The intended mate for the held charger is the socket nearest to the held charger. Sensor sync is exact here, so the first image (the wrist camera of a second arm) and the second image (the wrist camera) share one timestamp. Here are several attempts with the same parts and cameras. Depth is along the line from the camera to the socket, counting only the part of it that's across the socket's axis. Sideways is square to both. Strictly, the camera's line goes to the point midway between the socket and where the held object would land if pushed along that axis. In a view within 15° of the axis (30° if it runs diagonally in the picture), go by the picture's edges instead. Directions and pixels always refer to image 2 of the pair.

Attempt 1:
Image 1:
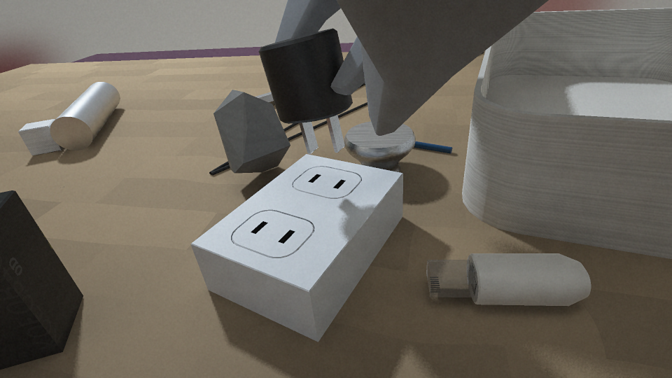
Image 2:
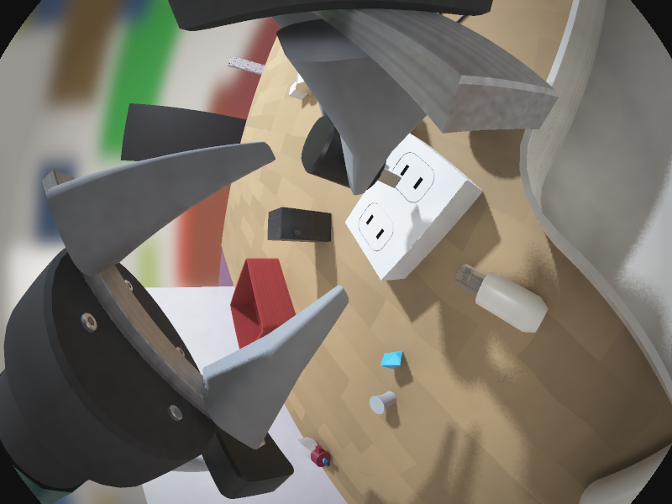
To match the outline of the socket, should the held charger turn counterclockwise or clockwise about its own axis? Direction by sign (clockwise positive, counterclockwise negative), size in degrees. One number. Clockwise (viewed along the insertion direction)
+4
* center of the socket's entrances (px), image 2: x=411, y=176
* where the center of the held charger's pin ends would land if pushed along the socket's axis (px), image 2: x=411, y=184
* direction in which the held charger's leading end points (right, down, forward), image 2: [0.84, 0.18, 0.51]
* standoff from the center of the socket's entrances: 17.0 mm

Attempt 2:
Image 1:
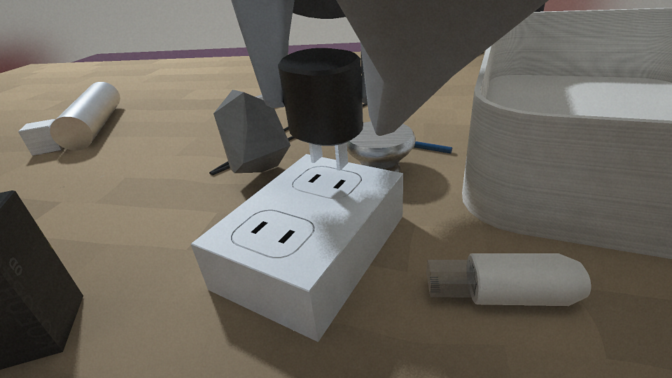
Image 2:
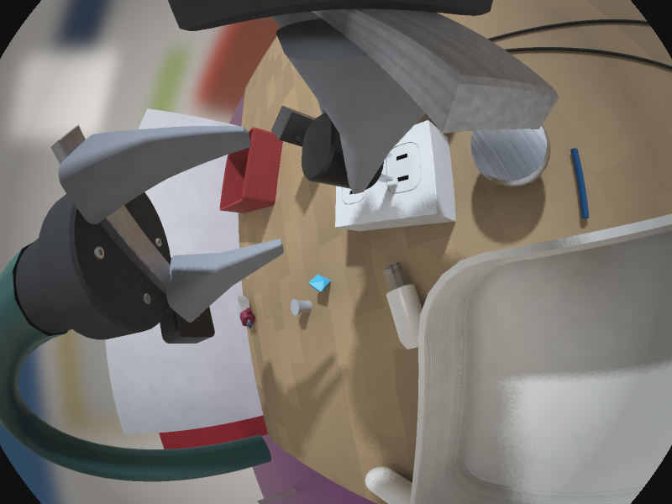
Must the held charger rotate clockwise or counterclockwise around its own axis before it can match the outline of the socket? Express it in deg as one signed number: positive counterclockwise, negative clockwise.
+3
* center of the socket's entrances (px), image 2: x=402, y=167
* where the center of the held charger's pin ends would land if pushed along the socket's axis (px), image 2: x=400, y=173
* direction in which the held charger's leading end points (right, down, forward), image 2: [0.81, 0.00, 0.59]
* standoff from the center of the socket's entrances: 10.3 mm
